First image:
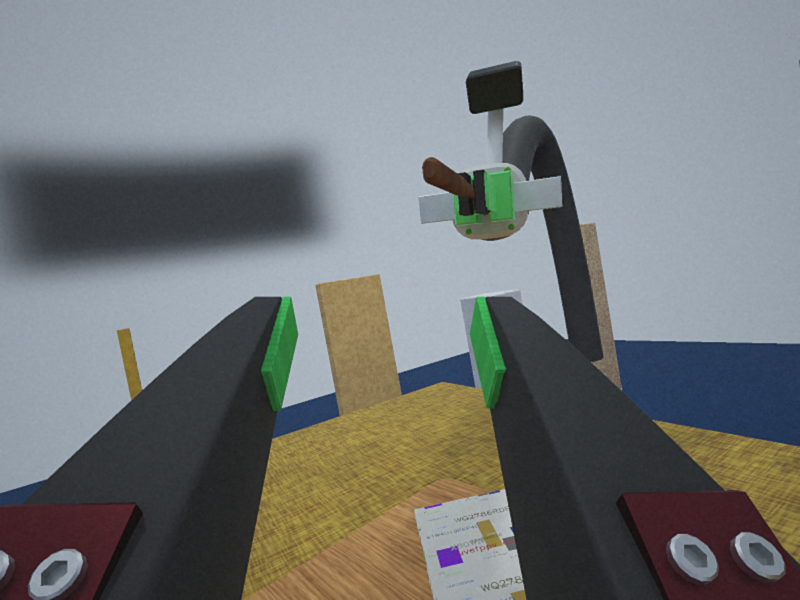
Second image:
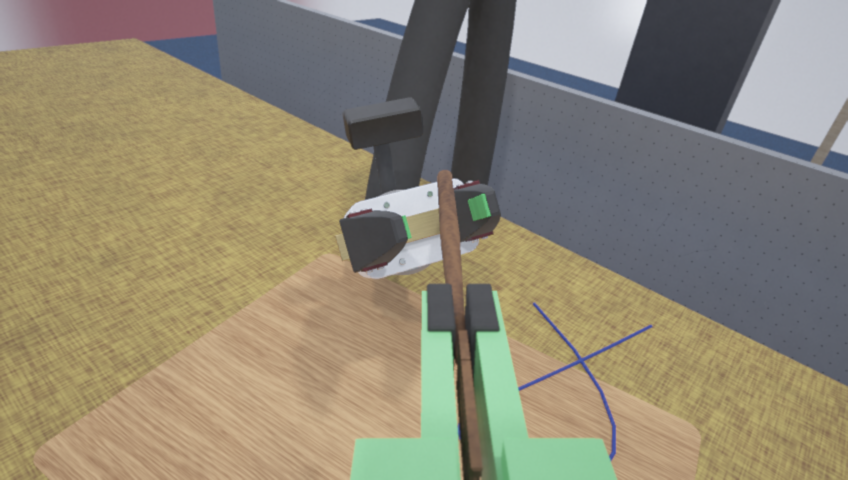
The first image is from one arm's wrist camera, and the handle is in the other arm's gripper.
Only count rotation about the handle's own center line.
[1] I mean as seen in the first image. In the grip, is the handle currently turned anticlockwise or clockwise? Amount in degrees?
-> 0°
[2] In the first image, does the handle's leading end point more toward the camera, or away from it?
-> Toward
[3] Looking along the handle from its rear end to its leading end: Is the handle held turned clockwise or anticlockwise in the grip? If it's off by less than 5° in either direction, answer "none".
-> none
